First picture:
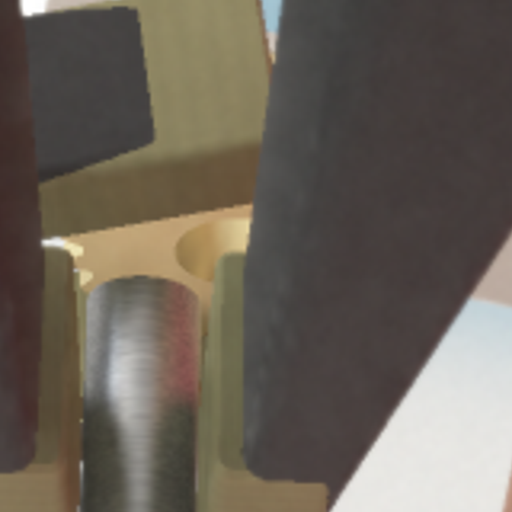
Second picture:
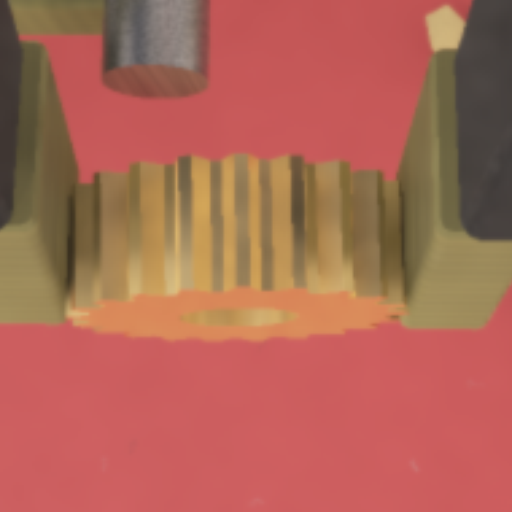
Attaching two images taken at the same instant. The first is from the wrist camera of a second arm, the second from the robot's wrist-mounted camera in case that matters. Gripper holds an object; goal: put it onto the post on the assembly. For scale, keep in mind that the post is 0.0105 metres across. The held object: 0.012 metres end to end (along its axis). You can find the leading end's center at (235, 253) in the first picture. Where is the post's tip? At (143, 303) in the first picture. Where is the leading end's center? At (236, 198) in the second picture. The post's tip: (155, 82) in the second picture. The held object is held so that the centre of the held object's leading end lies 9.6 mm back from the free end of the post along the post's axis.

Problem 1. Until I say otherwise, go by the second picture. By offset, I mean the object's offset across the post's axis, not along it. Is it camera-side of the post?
No.
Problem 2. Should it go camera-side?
Yes.
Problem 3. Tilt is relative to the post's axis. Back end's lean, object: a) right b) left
a
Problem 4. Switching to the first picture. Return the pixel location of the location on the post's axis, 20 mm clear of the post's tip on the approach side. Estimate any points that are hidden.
(148, 119)
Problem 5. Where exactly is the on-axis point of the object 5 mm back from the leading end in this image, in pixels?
(235, 209)
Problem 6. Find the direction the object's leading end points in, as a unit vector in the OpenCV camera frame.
[-0.02, 0.93, -0.35]
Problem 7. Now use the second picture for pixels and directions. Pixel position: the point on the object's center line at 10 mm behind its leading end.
(238, 295)
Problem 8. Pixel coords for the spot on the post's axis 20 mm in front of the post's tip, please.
(149, 284)
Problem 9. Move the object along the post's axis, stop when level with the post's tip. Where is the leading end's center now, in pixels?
(238, 107)
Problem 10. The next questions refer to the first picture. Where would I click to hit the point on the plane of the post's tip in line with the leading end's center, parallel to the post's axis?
(234, 340)
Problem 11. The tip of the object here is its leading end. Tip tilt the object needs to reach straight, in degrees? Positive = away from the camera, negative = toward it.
+1.9°
